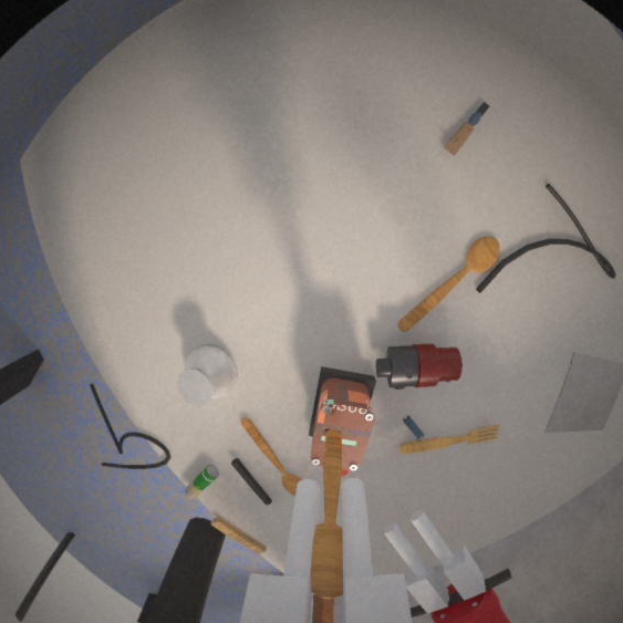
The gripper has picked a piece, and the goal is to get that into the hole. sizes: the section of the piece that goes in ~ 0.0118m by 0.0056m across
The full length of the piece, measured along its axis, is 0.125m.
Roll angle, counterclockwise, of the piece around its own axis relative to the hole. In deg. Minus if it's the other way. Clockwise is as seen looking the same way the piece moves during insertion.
-2

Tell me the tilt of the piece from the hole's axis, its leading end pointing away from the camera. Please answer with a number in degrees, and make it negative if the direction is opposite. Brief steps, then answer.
If it were straight, the piece would be seen about 35° from end-on
It's seen about 34° from end-on
Its back end leans 35 - 34 = 1° towards the camera, so its leading end points away from the camera
Answer: 1

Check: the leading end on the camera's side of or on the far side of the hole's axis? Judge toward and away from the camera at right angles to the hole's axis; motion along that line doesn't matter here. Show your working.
Leading end at (333, 431), hole at (332, 433)
Gap along the axis ≈ 8.4 mm
Pushed straight in, it lands at (333, 425)
Its miss has a component of 8.3 px towards the camera
Scale that way ≈ 1.07 px/mm
Offset = 8.3 / 1.07 = 7.8 mm
Answer: Camera's side

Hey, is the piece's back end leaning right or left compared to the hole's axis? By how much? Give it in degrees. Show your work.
Leading end at (333, 431)
50 mm back along its center line: (332, 478)
If it were straight, that would be at (332, 479)
The difference has a component of 0.9 px left
At about 1.71 px/mm, that's 0.9 / 1.71 = 0.5 mm
Its back end leans asin(0.5 / 50) = 1° that way, so its leading end points right
Answer: 1° left

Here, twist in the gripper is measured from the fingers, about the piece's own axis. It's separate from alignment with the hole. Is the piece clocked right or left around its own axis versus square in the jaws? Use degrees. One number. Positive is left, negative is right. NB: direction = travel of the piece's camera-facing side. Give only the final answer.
-16
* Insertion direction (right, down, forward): [0.03, -0.39, 0.92]
